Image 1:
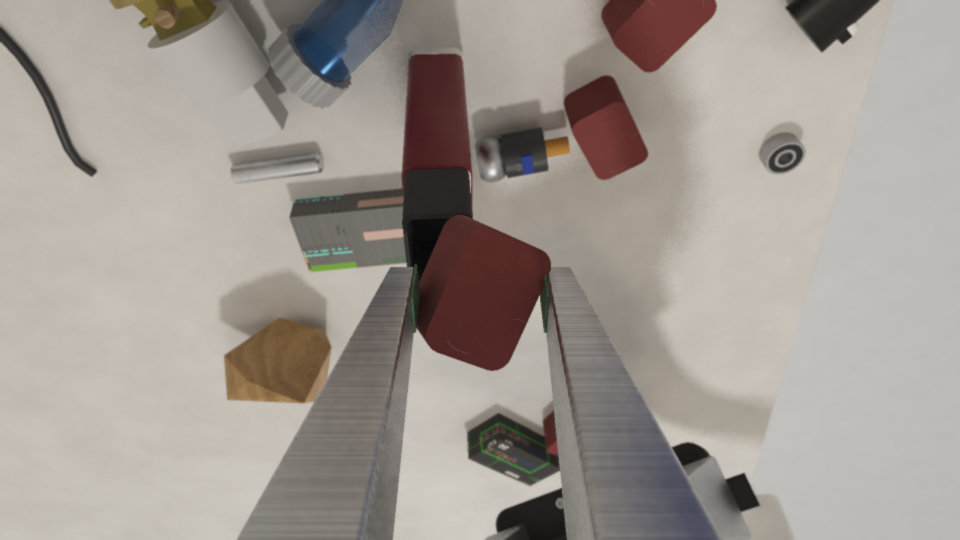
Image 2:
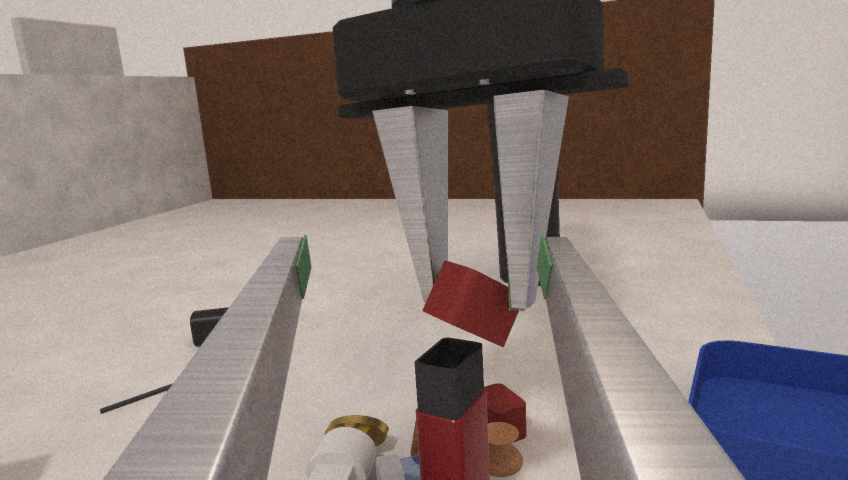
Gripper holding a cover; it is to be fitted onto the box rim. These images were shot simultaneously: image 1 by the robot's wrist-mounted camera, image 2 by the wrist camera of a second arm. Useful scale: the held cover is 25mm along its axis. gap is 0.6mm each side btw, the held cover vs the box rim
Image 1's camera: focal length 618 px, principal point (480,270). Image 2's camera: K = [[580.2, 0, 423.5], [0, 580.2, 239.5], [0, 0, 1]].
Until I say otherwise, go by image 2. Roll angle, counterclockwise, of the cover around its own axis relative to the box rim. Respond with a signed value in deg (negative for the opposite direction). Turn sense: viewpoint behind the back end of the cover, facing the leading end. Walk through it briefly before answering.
Across its leading end, its midline runs from (432,316) to (490,341)
Matched to the box rim, that would run from (448,323) to (475,334)
So it's rolled about 31° clockwise
So: -31

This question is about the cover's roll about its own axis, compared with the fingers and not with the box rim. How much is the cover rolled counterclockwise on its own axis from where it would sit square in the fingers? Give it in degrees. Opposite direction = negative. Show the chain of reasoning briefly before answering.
Across its leading end, its midline runs from (432,316) to (490,341)
Square in the fingers, that would run from (445,321) to (478,335)
So it's rolled about 25° clockwise
So: -25

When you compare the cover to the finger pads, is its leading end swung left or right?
Left

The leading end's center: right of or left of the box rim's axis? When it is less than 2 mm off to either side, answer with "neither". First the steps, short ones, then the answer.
Leading end at (462,329), box rim at (449,353)
Gap along the axis ≈ 12.9 mm
Pushed straight on, it lands at (464,355)
Its miss has a component of 14.6 px right
Scale that way ≈ 2.18 px/mm
Offset = 14.6 / 2.18 = 6.7 mm
So: Right

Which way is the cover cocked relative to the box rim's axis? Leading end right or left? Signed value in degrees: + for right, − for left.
-27

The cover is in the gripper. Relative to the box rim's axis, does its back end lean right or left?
Right

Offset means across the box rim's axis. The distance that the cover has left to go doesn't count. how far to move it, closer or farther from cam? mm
farther, 3.3 mm

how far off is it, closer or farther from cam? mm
closer, 3.3 mm

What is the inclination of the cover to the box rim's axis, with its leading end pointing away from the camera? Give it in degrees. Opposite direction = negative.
-22
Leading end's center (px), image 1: (464,280)
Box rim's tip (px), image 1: (439,252)
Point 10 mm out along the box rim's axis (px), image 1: (439,274)
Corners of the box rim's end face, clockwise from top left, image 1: (401,214), (472,212), (473,286), (409,289)
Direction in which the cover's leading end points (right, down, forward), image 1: [-0.30, -0.20, 0.93]
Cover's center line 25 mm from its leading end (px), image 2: (484,278)
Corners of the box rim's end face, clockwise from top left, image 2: (411,363), (444,336), (484,343), (455,371)
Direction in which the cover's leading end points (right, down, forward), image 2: [-0.41, 0.91, -0.10]
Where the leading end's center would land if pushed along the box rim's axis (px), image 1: (462,251)
